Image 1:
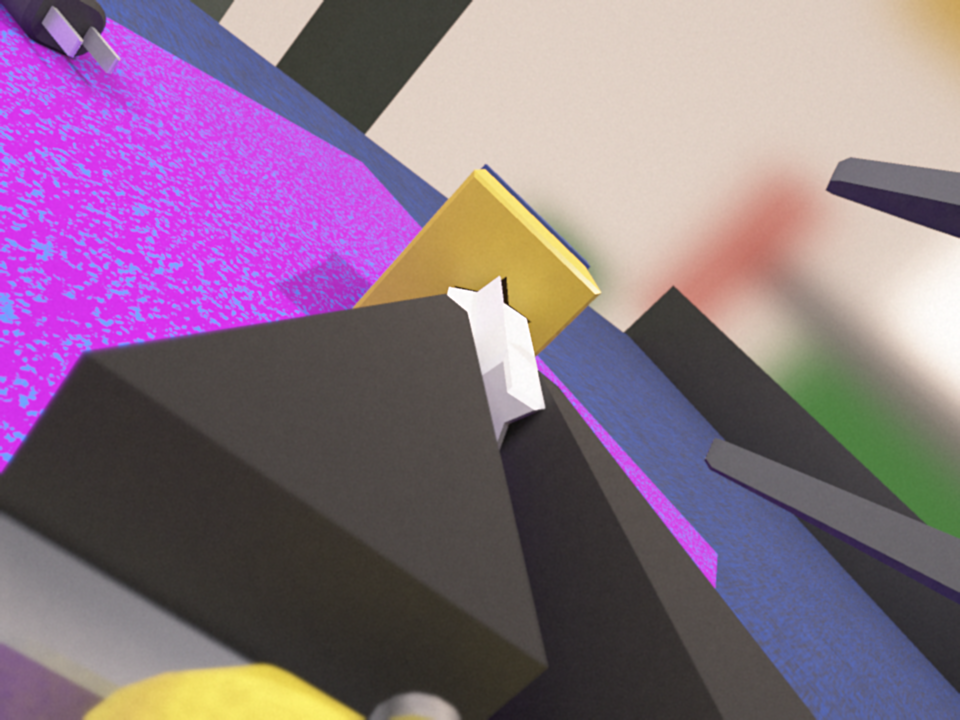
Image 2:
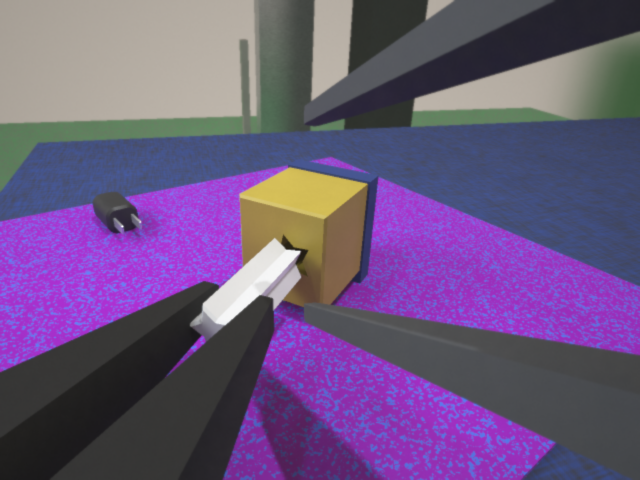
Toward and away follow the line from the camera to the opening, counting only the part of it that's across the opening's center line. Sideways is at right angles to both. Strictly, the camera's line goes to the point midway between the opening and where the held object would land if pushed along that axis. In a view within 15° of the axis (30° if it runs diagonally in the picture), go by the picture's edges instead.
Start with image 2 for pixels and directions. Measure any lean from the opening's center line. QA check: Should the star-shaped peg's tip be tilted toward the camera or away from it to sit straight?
The tip should be tilted 3° toward the camera.
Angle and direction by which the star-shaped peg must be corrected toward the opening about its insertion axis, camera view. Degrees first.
2° clockwise
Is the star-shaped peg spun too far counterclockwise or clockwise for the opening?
Counterclockwise
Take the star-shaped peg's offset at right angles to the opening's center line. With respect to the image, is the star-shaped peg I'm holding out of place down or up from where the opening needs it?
up
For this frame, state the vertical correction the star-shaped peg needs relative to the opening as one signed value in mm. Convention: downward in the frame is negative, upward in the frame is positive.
-1.5 mm
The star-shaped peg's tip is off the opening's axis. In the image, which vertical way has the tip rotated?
Up
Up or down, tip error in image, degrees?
Up 4°
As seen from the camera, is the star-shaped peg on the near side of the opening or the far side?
far
